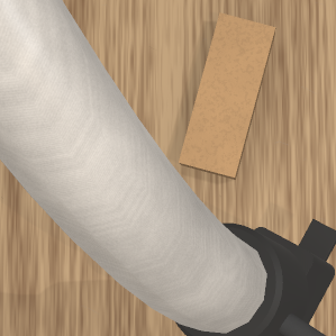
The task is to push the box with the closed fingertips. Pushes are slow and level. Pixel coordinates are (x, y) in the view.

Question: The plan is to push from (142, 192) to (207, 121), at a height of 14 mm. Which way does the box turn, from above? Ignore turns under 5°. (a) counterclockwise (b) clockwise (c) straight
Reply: a
